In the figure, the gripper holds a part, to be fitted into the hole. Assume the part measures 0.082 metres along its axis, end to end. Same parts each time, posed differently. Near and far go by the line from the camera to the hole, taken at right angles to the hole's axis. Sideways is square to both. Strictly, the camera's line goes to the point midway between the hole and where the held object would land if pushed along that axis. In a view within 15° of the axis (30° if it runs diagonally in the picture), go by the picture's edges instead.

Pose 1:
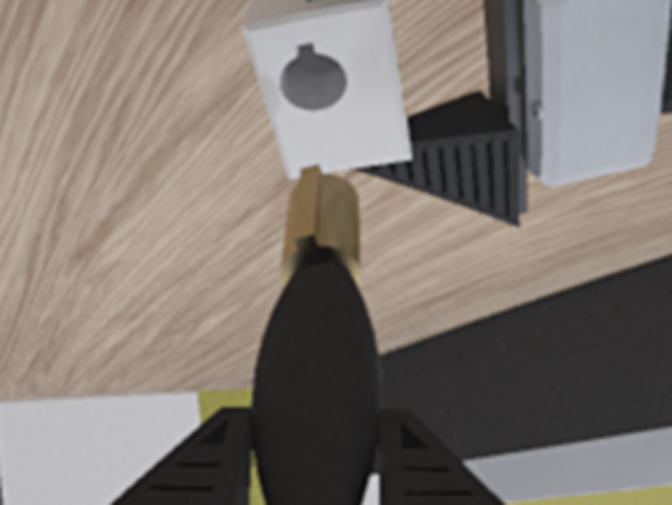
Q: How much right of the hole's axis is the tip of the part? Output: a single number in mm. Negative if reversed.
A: 4.6

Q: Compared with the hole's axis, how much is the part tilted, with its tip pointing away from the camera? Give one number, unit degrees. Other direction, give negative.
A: 1

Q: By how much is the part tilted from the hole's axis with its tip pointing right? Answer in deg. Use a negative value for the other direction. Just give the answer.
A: 0
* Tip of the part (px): [324, 201]

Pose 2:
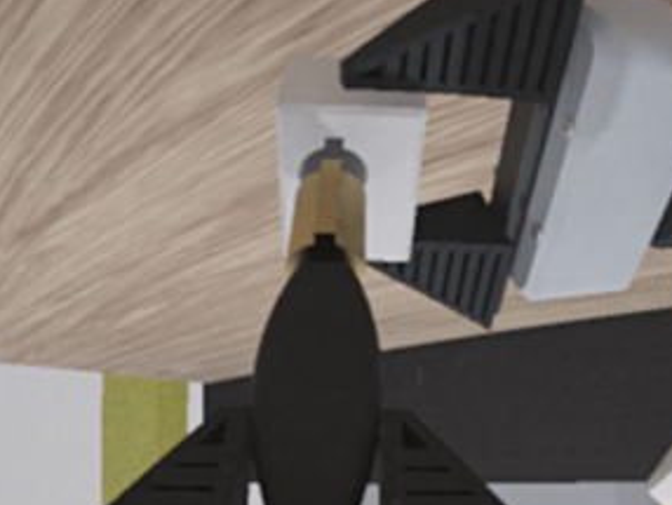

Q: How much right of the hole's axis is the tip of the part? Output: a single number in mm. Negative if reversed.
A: 0.0

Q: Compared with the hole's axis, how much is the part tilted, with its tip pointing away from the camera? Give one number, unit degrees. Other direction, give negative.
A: 0

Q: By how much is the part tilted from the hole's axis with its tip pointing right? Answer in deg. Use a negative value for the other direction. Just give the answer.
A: 0
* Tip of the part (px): [331, 196]

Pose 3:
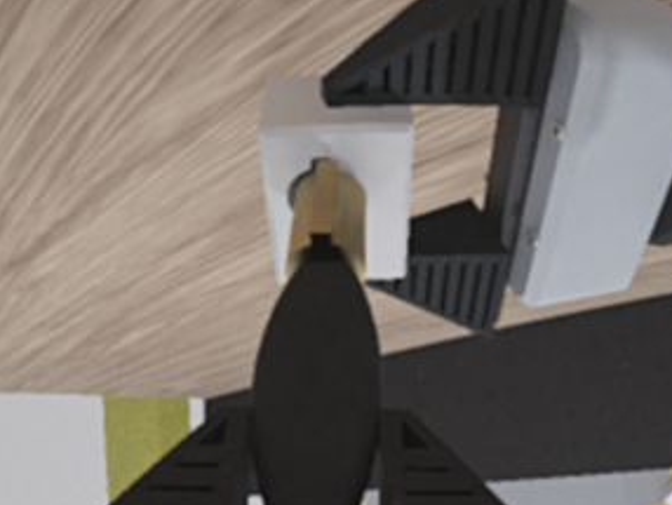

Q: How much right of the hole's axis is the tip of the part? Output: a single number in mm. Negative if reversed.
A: 2.1

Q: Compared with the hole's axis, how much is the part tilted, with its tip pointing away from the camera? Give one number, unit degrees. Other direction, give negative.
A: 0

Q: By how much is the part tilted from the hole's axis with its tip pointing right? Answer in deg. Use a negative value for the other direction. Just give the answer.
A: 3
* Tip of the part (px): [331, 196]

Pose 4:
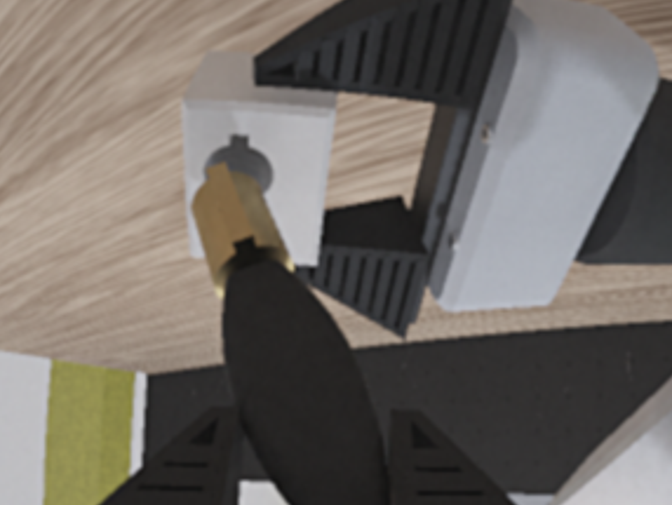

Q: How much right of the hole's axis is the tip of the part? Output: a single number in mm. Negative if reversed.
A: -1.1

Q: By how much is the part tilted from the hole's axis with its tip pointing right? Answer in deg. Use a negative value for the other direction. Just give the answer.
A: -21
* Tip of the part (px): [225, 200]

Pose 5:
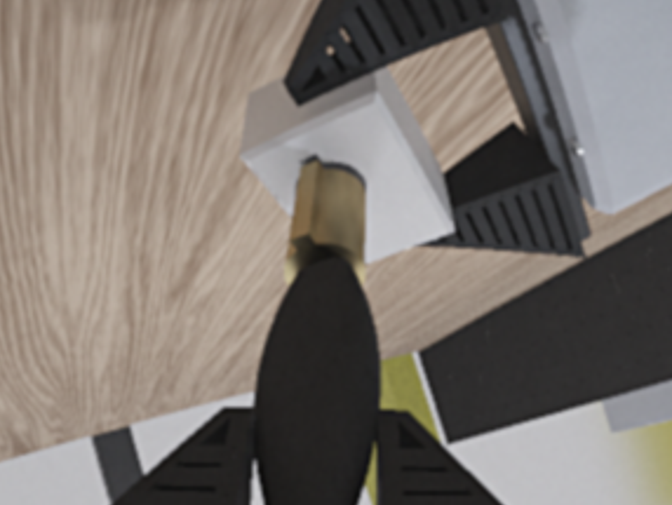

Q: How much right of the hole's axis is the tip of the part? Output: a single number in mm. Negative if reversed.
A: 0.0

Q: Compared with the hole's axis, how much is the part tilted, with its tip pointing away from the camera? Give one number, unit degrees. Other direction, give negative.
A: 4

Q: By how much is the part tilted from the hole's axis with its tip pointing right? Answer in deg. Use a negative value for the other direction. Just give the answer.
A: 4
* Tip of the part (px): [331, 196]

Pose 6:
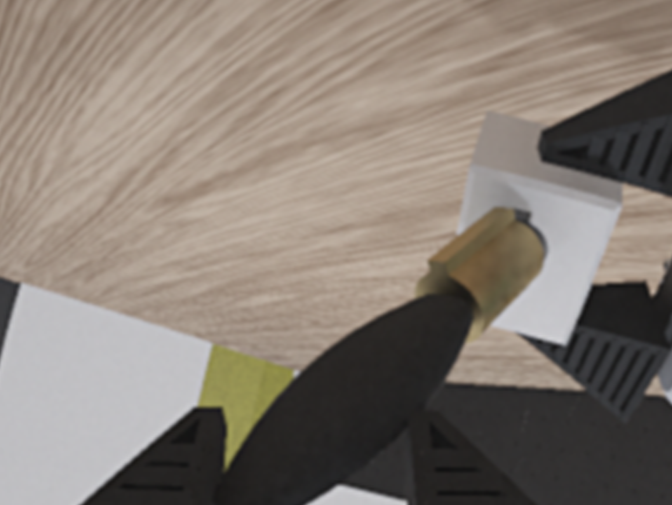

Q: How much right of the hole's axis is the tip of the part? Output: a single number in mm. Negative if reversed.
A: 0.2

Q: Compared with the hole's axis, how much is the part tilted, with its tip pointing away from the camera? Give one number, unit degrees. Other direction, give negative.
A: 3

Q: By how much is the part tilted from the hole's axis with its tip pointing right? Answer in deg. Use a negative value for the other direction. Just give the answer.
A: 23
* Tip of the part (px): [513, 249]

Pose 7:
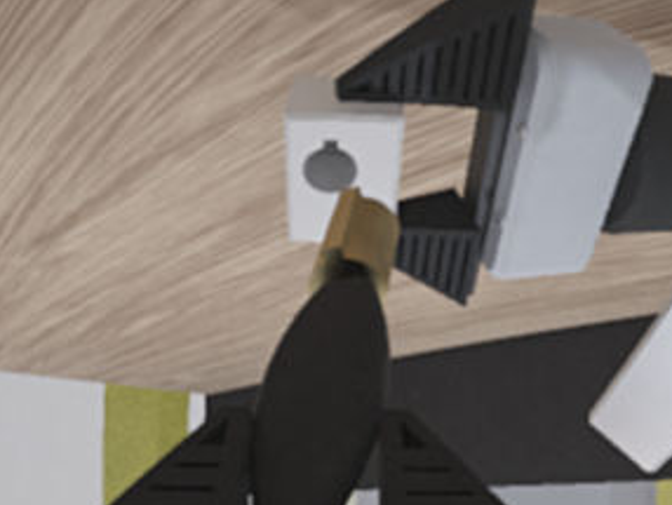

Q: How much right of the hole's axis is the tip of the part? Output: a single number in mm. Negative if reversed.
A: 9.5

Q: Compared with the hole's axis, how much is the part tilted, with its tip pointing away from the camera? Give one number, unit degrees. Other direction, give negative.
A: 5

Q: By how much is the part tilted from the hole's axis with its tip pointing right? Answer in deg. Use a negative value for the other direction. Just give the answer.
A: 7
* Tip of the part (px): [364, 224]
